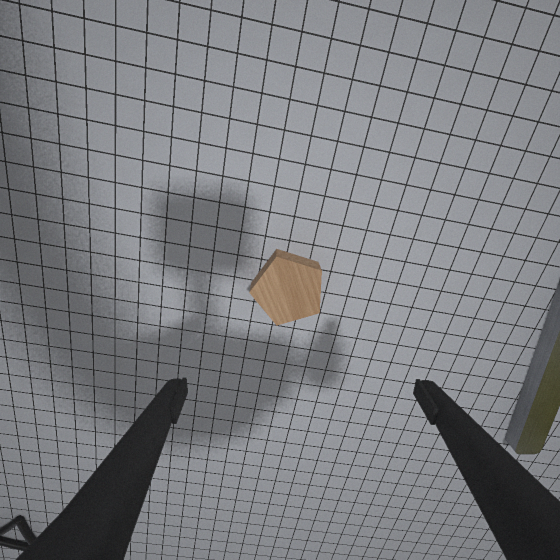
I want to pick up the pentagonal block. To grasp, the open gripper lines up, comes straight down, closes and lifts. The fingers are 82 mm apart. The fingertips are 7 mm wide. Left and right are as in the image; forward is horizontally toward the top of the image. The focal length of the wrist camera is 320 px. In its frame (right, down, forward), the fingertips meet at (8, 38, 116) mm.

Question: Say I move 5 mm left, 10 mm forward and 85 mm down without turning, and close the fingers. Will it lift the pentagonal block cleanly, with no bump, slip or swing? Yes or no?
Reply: Yes
